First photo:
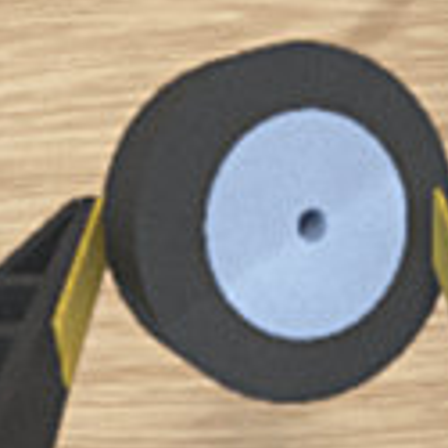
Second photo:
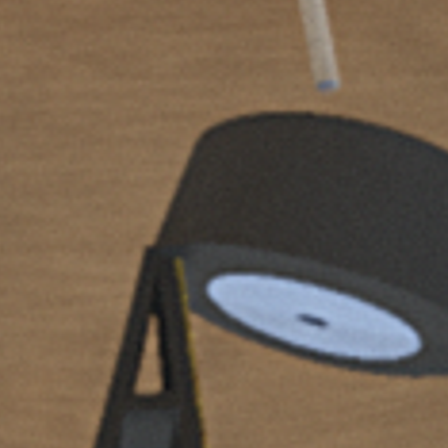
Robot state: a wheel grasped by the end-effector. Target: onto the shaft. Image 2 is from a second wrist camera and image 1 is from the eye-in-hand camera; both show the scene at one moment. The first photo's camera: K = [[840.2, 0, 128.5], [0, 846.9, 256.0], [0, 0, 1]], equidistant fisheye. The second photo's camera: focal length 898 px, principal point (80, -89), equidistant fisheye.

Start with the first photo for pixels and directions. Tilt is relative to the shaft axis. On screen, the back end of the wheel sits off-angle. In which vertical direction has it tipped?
Up

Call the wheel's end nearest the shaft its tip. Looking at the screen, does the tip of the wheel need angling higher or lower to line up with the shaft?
Higher

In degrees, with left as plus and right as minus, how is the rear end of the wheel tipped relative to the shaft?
-25°

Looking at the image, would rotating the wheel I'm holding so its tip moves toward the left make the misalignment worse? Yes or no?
Yes

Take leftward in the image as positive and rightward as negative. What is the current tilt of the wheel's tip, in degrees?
25°

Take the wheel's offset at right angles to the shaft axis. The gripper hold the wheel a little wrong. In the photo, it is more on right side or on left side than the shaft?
Left side
